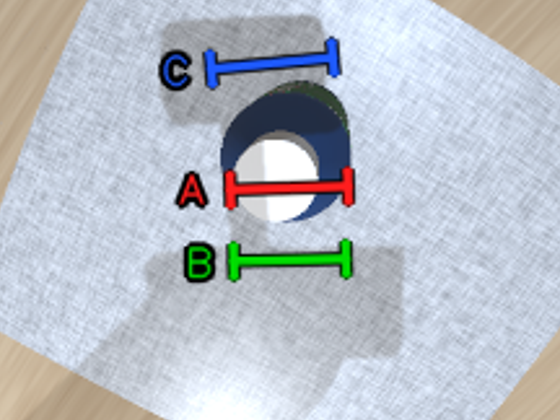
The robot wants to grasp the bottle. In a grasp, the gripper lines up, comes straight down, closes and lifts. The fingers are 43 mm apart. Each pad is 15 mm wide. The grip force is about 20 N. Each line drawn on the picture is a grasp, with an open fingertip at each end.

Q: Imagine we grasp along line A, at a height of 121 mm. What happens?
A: It's held firmly, and lifts cleanly.
